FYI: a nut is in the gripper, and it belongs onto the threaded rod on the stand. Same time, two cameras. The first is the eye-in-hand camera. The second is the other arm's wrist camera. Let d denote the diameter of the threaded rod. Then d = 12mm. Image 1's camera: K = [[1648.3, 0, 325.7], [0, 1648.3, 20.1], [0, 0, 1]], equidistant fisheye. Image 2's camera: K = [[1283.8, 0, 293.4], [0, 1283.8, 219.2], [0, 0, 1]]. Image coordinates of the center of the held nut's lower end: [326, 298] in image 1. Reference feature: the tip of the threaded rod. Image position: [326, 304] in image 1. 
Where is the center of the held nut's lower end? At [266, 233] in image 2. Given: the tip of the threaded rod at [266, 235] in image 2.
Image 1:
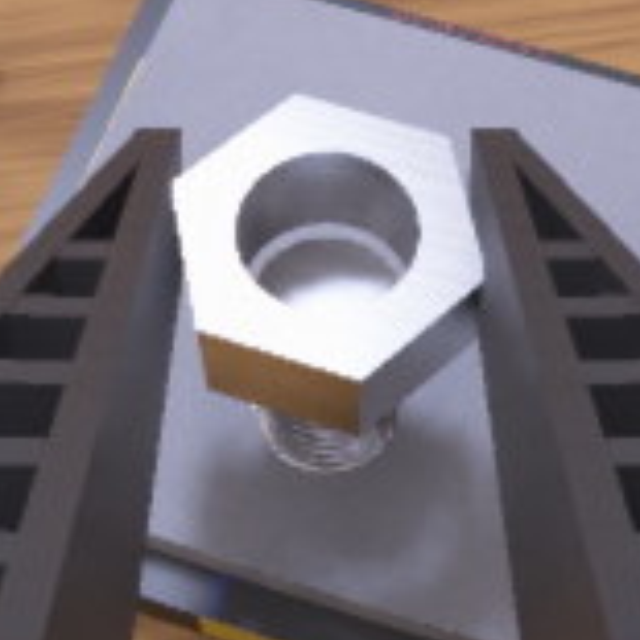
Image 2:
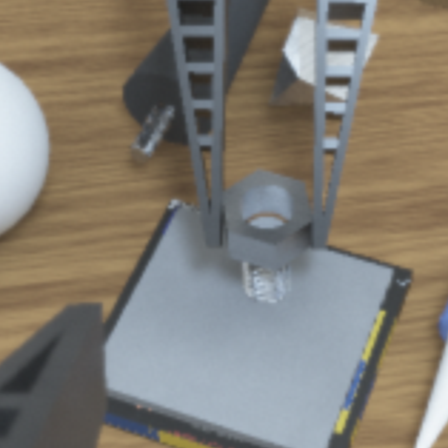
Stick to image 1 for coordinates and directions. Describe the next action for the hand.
It's lined up and straight, so guide it straight on.
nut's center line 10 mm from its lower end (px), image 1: [326, 231]
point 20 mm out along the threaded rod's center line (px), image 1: [327, 159]
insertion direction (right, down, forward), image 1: [0.00, 0.59, 0.80]
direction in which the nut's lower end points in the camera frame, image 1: [0.00, 0.59, 0.80]
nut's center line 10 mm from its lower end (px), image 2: [266, 206]
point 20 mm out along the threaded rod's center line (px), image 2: [266, 180]
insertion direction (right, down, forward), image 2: [-0.02, 0.61, 0.79]
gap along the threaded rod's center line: 1 mm
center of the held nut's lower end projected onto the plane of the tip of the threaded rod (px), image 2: [266, 235]
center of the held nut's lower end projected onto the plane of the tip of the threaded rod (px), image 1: [326, 303]
